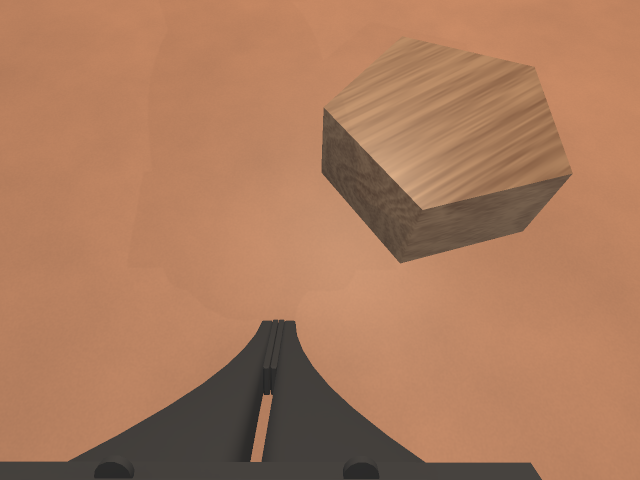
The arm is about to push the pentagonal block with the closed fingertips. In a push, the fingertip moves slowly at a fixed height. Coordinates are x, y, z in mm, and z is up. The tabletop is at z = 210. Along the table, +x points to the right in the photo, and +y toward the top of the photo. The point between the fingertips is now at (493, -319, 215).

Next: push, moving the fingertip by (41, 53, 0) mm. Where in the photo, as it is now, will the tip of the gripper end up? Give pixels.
(397, 191)

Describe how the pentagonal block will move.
It slides along with almost no turn.
